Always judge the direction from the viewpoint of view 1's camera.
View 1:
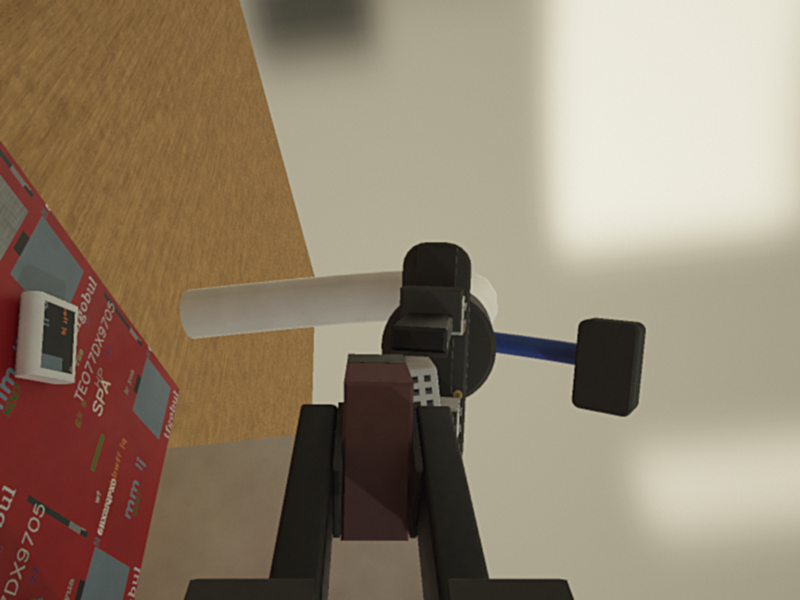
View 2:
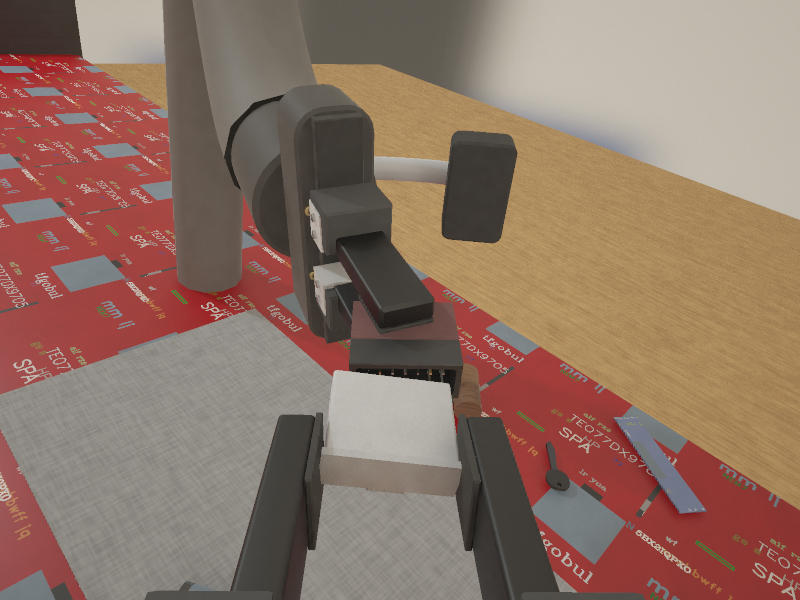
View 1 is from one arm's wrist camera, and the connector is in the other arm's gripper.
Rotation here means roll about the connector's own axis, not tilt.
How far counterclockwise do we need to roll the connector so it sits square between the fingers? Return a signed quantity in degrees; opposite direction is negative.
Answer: -8.1

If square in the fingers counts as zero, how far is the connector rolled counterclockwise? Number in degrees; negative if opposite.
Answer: +8.1

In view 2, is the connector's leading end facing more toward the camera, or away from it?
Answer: away
